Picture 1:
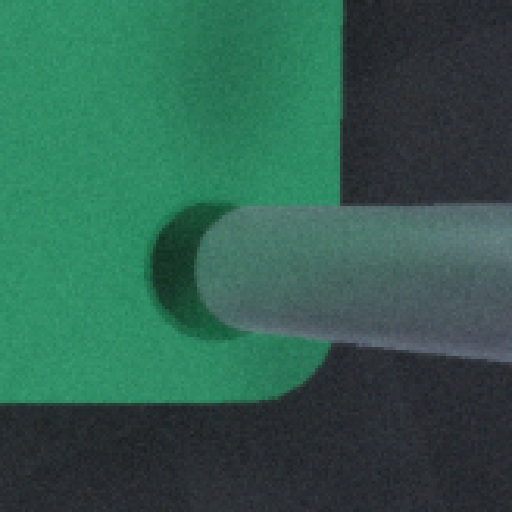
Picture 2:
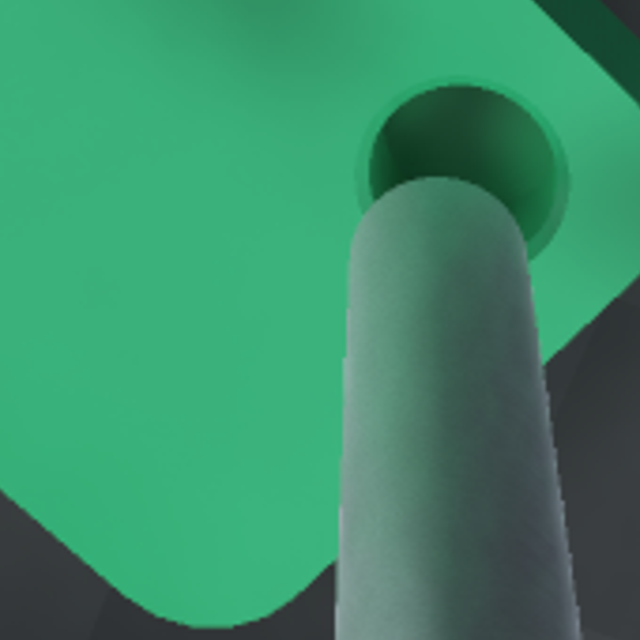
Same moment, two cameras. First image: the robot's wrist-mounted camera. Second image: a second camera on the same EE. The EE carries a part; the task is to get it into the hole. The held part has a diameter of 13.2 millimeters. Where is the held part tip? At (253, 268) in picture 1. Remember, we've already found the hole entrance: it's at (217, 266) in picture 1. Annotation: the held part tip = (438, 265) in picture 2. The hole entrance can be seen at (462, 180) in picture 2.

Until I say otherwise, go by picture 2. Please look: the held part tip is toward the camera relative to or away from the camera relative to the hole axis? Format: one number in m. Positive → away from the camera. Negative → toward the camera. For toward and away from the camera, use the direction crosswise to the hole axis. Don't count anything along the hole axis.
0.0002
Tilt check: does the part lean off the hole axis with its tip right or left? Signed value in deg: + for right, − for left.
-4
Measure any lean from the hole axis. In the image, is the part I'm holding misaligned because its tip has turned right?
No
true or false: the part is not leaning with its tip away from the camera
false
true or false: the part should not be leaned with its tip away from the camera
true
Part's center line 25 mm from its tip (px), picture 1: (349, 274)
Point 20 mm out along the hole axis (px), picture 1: (261, 272)
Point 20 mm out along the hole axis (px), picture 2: (444, 270)
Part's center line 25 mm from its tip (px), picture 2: (443, 360)
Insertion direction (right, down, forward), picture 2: [0.00, -0.49, 0.87]
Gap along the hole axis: 0.0185 m
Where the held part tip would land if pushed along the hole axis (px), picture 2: (455, 182)
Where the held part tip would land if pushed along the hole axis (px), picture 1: (213, 263)
